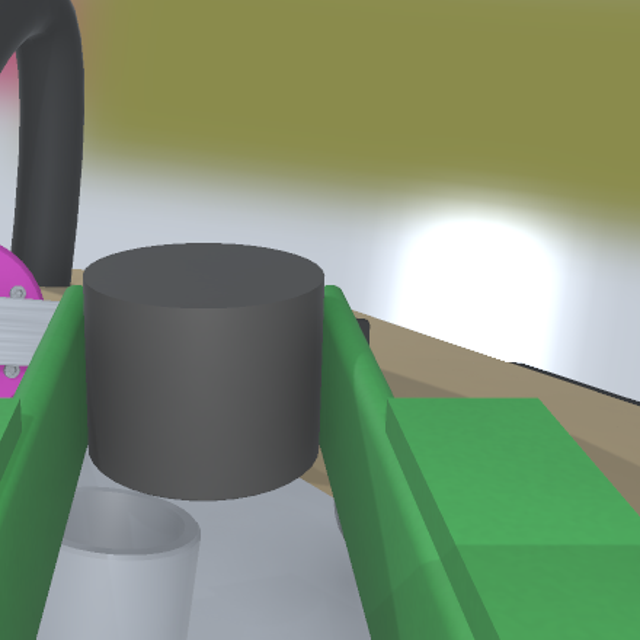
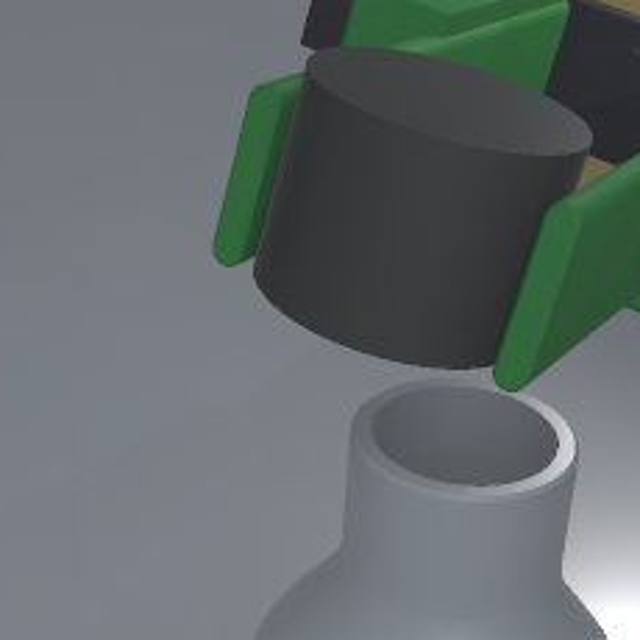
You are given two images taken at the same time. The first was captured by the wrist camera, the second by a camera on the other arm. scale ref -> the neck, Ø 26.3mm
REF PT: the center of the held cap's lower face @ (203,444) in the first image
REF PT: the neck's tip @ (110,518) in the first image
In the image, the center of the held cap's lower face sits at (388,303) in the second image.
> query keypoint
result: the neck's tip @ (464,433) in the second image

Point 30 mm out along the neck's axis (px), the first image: (136,311)
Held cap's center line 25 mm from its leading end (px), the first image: (203,272)
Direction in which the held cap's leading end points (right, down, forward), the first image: [0.00, 0.97, 0.25]
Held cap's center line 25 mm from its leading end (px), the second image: (449,98)
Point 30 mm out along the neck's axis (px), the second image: (492,196)
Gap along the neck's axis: 12.8 mm
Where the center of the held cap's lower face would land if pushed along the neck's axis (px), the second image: (379,398)
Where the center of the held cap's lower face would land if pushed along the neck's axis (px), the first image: (191,532)

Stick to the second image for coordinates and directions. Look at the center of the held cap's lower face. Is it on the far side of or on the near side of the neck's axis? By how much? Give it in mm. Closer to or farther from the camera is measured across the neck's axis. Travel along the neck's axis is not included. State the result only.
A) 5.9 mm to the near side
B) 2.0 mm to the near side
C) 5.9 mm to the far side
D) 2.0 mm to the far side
C

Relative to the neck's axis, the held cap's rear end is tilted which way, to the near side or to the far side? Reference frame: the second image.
Far side

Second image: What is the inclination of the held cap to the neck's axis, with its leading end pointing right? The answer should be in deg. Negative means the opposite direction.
-11

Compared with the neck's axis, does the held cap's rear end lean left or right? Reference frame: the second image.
Right

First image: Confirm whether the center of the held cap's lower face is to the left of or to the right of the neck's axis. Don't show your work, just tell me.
Right
